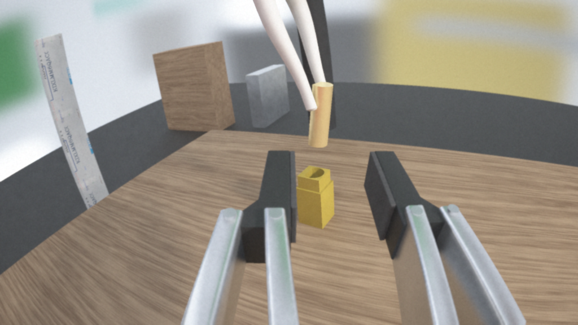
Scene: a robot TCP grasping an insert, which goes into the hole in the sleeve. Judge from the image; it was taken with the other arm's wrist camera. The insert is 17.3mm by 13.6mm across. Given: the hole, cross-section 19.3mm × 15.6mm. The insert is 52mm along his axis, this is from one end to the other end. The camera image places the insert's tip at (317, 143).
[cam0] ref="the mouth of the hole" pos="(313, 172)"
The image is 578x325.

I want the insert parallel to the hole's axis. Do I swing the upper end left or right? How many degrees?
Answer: 8° left
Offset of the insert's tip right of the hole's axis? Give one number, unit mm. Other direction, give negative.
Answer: 4.9
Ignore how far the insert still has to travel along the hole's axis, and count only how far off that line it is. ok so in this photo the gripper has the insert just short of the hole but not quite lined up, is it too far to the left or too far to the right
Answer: too far to the right
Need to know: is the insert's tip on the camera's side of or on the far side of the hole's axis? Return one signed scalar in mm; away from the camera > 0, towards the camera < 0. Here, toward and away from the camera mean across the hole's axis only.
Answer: -1.6
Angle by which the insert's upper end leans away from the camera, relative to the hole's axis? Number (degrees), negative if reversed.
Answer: -2
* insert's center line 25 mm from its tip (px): (319, 115)
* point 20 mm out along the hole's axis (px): (312, 152)
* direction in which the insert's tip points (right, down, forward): [-0.04, 0.87, 0.50]
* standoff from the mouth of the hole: 29.4 mm
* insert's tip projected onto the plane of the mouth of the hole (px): (319, 173)
